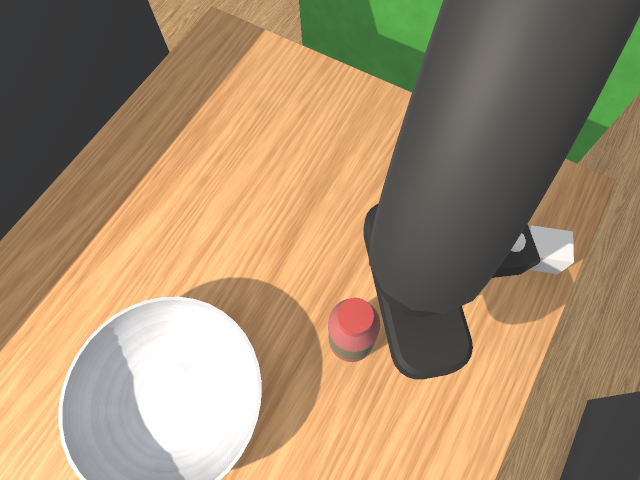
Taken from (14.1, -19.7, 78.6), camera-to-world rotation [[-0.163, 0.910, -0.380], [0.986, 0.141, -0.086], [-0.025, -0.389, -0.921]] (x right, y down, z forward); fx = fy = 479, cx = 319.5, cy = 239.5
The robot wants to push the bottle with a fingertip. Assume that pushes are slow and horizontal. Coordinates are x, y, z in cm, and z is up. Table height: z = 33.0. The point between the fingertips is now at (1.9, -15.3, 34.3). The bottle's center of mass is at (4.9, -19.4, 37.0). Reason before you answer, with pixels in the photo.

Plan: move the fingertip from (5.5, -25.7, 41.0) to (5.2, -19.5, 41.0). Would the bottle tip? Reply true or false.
Center of mass: (353, 329)
Path: (275, 314) to (353, 322)
The push is 8.0 cm up, and the edge of the base is 2.1 cm past the center of mass.
Tipping takes table friction over about 0.3, and most tables have more.
Answer: true
